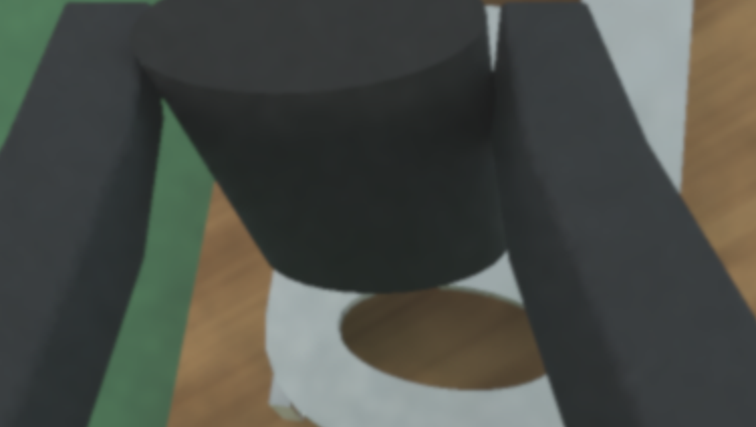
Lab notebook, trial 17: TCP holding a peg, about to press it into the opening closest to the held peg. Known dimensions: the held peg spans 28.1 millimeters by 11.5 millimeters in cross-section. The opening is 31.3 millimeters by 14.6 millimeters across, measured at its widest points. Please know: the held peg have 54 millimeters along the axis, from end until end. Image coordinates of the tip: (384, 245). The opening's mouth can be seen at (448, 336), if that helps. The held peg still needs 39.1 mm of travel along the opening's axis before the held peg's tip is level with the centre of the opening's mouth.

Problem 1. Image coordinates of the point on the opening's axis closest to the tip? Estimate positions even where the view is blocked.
(433, 261)

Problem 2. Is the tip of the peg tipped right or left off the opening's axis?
right

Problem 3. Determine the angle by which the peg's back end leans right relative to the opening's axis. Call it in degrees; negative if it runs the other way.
-2

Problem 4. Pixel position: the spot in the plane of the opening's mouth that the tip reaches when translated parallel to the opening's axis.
(408, 321)

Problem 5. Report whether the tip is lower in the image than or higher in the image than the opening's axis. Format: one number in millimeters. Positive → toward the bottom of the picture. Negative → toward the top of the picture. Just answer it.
-2

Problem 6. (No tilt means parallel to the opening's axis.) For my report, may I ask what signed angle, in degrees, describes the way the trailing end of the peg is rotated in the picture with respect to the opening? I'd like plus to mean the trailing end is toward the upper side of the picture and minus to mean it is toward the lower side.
+2°

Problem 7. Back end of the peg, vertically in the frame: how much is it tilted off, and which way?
2°, up

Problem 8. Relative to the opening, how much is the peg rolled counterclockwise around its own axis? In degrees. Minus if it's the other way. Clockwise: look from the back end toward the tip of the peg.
9

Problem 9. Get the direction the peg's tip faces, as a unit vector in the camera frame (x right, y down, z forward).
[0.15, 0.41, 0.90]

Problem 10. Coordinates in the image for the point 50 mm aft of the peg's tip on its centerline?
(313, 49)

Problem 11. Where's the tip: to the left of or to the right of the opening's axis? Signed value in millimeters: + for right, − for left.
-5

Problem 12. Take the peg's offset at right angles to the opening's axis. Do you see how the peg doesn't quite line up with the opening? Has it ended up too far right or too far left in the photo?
It's ended up too far left.
